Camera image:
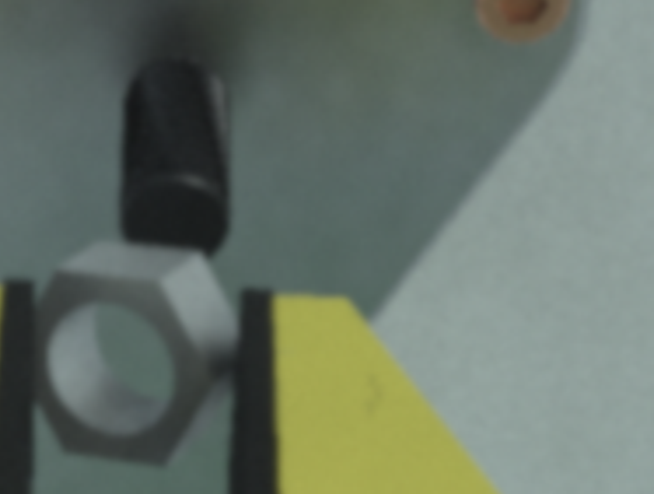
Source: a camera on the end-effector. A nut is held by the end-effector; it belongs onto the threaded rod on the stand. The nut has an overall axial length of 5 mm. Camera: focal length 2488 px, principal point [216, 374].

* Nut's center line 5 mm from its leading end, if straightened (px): [152, 395]
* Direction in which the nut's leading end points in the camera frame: [0.39, -0.33, 0.86]
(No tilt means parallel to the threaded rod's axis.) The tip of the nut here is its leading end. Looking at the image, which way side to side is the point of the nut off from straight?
Right
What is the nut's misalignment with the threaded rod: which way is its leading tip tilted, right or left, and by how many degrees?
Right, 24 degrees
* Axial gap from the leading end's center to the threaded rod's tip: 5 mm
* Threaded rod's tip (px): [174, 224]
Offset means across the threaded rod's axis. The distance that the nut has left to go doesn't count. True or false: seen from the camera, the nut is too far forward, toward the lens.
False
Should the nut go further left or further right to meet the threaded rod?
right
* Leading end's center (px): [154, 336]
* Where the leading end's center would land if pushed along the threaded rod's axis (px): [155, 275]
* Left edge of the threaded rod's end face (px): [118, 223]
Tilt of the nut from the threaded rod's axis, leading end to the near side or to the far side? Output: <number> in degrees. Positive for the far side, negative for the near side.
+15
